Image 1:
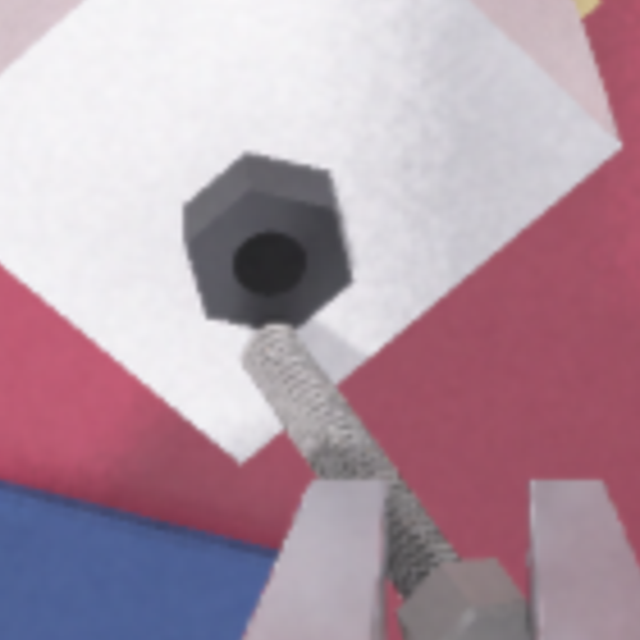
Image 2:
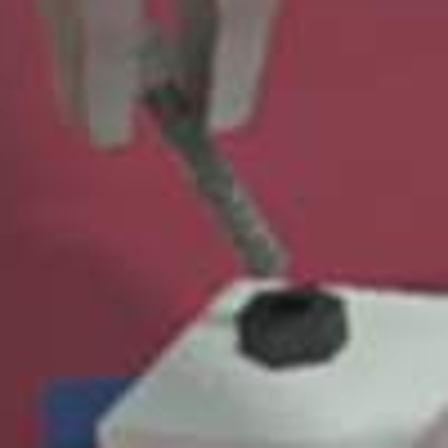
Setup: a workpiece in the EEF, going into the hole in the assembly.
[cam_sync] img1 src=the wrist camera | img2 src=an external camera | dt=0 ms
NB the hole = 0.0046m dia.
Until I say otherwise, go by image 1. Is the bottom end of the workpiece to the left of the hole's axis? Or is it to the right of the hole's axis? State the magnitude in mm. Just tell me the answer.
left, 0.5 mm

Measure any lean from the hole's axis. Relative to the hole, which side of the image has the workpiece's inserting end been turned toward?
Left

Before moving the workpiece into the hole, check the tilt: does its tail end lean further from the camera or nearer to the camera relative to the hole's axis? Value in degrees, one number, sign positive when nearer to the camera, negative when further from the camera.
-7

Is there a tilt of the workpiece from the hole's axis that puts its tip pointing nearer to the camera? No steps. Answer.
yes

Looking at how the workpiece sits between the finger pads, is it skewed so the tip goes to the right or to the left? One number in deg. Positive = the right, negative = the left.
-28

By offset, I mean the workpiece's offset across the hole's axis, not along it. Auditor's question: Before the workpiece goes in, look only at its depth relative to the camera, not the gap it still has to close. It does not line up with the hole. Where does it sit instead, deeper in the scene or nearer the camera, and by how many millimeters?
Deeper in the scene, 4.9 mm

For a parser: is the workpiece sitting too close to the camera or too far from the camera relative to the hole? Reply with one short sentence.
It is too far from the camera.
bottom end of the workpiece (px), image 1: [268, 348]
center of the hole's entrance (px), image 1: [269, 263]
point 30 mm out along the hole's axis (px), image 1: [297, 579]
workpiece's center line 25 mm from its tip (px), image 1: [458, 617]
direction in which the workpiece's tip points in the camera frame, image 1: [-0.47, -0.41, 0.78]
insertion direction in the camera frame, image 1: [-0.11, -0.37, 0.92]
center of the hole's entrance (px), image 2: [290, 306]
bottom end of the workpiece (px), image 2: [269, 271]
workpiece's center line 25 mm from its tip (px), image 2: [143, 68]
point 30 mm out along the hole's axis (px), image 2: [256, 21]
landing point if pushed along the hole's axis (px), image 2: [271, 287]
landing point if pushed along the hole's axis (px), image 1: [266, 331]
